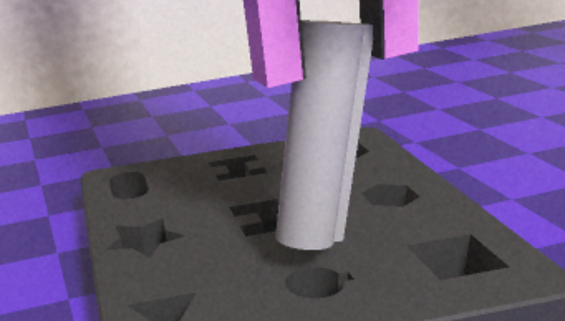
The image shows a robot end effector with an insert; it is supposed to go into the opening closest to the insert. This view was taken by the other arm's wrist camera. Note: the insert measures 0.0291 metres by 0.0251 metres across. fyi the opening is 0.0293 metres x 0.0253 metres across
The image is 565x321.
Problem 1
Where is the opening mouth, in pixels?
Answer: (314,282)

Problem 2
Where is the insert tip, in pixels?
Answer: (304,239)

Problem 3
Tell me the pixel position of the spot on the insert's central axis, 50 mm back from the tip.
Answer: (318,122)

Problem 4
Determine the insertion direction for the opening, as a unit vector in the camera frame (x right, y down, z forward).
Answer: [0.08, 0.83, 0.56]

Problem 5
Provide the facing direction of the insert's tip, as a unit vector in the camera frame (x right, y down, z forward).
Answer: [-0.05, 0.90, 0.43]

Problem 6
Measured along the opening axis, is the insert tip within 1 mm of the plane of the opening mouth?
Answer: No

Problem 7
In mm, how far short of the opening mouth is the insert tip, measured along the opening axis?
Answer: 14.4 mm

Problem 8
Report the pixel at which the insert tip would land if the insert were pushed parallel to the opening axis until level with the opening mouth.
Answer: (304,268)

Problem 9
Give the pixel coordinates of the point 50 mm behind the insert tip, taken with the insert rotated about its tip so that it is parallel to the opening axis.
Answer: (304,127)

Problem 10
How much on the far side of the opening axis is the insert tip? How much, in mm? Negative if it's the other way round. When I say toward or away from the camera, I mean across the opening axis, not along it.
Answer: +11.8

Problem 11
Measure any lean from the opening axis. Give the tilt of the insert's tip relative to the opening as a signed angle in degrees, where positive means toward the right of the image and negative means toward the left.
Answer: -6°

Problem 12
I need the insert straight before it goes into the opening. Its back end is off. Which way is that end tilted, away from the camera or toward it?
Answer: Away from the camera.

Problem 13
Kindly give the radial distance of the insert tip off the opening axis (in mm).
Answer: 12.6 mm
